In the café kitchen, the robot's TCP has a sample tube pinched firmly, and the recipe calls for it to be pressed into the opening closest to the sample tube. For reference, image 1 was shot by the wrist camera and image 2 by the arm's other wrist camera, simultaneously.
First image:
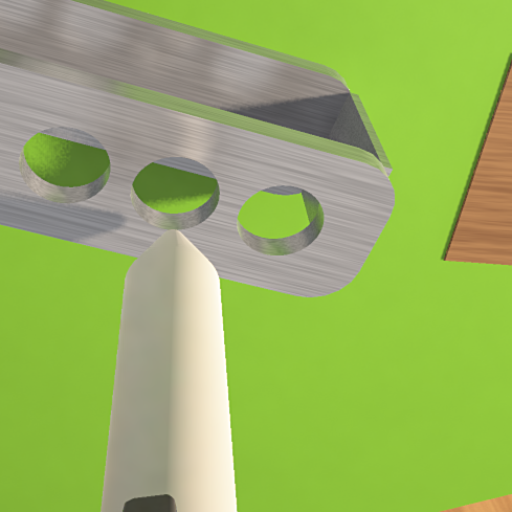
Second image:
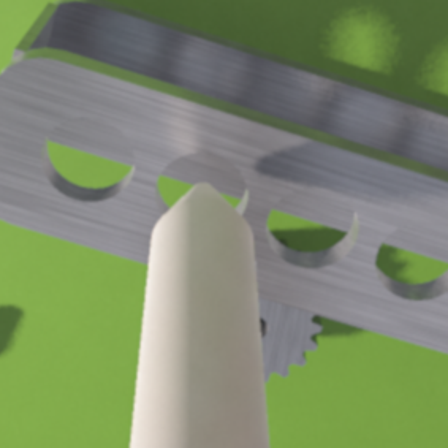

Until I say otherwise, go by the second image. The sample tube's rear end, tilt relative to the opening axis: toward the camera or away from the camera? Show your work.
If it were straight, the sample tube would be seen about 28° from end-on
It's seen about 33° from end-on
Its rear end leans 33 - 28 = 5° away from the camera, so its tip points toward the camera
Final answer: Away
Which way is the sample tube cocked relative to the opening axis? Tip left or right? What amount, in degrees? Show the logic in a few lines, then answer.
Tip at (203, 192)
50 mm back along its center line: (201, 341)
If it were straight, that would be at (195, 323)
The difference has a component of 7.6 px right
At about 5.39 px/mm, that's 7.6 / 5.39 = 1.4 mm
Its rear end leans asin(1.4 / 50) = 2° that way, so its tip points left
Final answer: Left, 2°
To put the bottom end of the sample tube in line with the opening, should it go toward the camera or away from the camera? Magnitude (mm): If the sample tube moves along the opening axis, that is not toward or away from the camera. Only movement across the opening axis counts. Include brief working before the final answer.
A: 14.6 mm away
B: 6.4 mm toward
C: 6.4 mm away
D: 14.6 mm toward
The second image: tip at (203, 192), opening at (201, 194)
The first image: tip at (172, 238), opening at (175, 194)
Let g be the gap along the axis, d the offset away from the second image's camera, and s the offset to the right in the second image
s ≈ 0.4 mm
In the second image it looks -0.6 mm out along the axis: 0.48 g + 0.88 d = -0.6
In the first image it looks 11.2 mm out along the axis: 0.58 g - 0.81 d - 0.07 s = 11.2
Solving: g = 10.4 mm, d = -6.4 mm
Final answer: C
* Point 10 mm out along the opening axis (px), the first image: (175, 217)
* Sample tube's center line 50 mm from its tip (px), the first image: (170, 378)
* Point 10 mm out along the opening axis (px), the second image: (199, 214)
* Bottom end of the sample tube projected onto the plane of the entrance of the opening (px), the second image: (204, 172)
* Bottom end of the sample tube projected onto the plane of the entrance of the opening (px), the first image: (172, 214)
